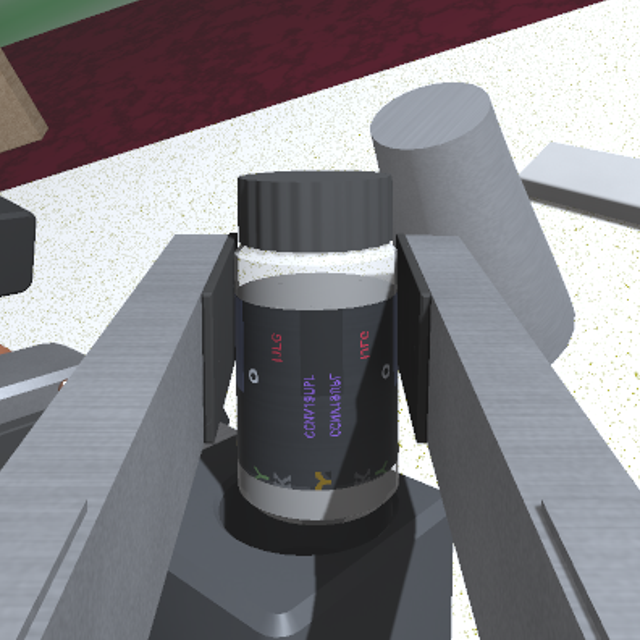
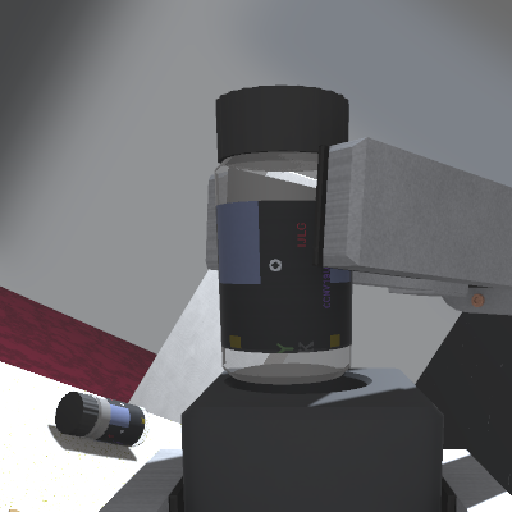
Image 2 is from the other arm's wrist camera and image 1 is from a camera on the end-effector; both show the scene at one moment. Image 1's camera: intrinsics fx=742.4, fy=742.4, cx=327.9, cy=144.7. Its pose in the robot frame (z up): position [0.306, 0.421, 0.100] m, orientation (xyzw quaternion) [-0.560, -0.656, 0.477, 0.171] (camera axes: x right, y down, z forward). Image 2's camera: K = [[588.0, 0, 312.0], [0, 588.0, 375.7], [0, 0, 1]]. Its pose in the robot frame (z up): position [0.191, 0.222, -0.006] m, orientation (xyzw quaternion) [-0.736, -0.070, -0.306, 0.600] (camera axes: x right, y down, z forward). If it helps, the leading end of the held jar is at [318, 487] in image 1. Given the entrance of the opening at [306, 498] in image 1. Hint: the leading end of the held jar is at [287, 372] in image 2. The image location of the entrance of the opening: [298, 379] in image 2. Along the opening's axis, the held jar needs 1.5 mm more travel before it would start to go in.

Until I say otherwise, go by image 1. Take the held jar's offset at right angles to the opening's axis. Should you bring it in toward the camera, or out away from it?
In toward the camera
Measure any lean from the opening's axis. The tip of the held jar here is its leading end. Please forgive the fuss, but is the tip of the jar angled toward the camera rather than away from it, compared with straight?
Yes
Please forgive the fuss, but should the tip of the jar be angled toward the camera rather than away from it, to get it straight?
No
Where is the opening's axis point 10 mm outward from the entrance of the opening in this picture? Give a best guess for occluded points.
[306, 447]
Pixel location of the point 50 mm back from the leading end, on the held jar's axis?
[315, 225]
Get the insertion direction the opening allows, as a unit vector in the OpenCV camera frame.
[-0.01, 1.00, 0.07]
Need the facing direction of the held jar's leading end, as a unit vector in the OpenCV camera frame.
[0.01, 1.00, 0.04]
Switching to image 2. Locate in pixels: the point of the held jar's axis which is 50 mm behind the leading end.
[283, 149]
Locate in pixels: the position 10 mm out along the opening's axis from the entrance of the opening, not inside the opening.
[298, 337]
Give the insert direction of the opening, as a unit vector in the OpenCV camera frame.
[0.00, 0.99, 0.16]
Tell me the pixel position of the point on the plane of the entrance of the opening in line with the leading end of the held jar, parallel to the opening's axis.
[287, 379]
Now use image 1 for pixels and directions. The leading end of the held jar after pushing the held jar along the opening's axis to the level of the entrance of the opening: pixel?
[318, 495]
